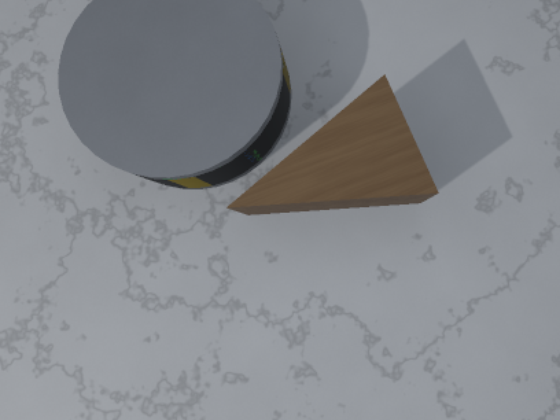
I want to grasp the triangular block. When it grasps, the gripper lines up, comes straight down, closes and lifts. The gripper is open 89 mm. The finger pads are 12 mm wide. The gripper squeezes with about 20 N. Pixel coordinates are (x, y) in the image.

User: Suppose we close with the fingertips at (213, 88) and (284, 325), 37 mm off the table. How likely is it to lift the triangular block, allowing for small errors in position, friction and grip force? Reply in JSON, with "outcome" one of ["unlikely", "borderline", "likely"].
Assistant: {"outcome": "borderline"}
